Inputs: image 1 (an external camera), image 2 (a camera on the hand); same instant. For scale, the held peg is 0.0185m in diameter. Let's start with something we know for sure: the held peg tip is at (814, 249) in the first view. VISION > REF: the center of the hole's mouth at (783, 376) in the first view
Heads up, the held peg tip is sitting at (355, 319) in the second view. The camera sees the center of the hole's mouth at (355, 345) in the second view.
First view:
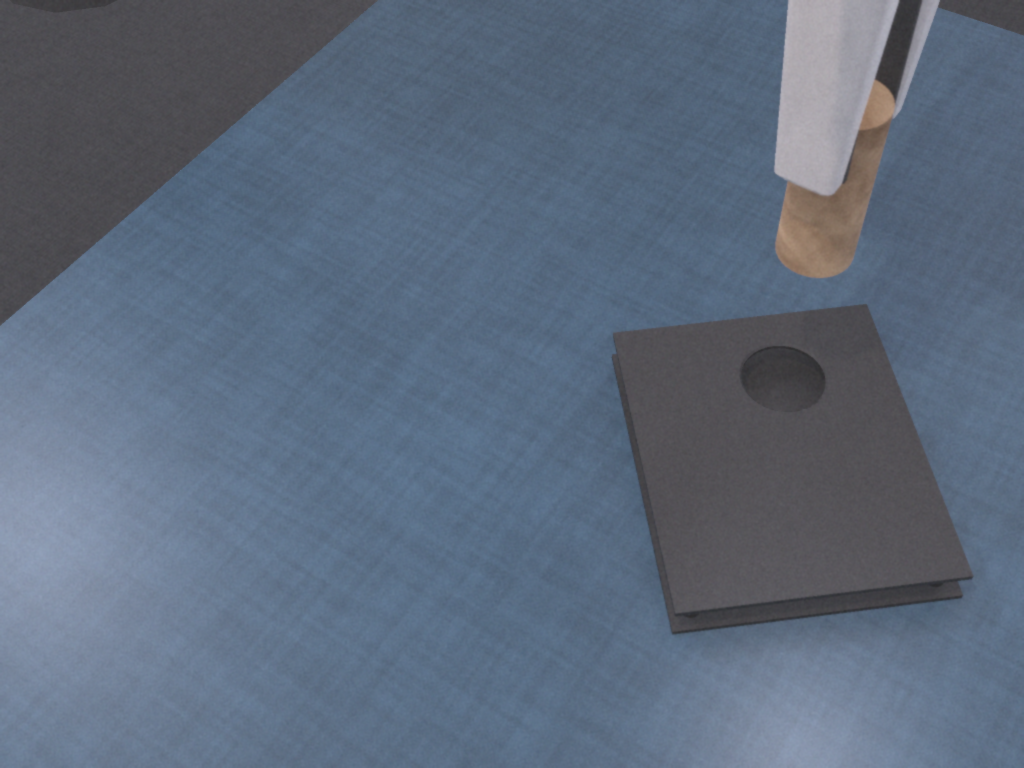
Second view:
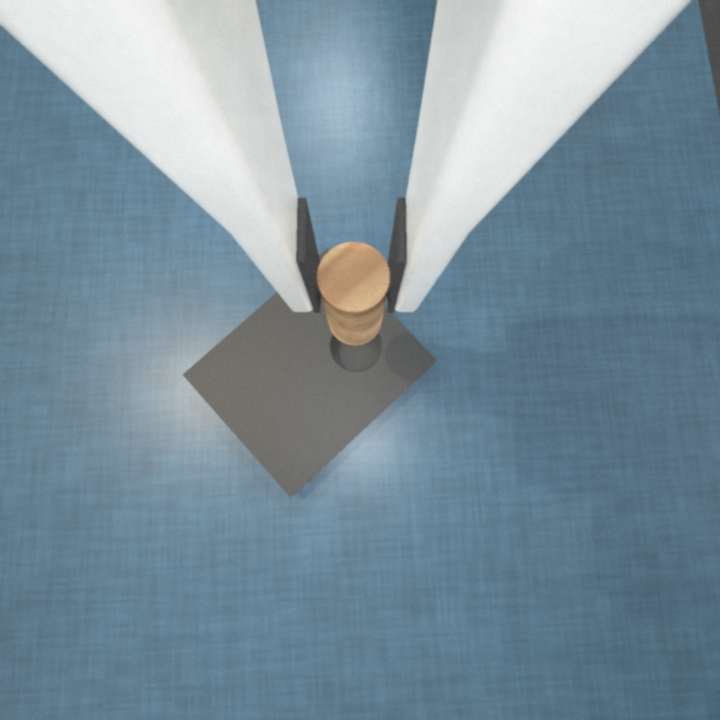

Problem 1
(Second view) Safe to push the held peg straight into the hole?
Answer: Yes. It's lined up and straight, so guide it straight in.
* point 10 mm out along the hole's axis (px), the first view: (789, 353)
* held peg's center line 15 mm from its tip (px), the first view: (825, 203)
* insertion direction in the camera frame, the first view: [0.03, 0.61, 0.79]
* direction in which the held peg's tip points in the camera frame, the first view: [0.03, 0.61, 0.80]
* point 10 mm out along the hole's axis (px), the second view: (355, 341)
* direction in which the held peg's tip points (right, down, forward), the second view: [0.00, 0.16, 0.99]
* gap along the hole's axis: 49.6 mm
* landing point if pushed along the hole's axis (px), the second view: (356, 346)
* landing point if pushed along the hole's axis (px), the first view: (784, 376)
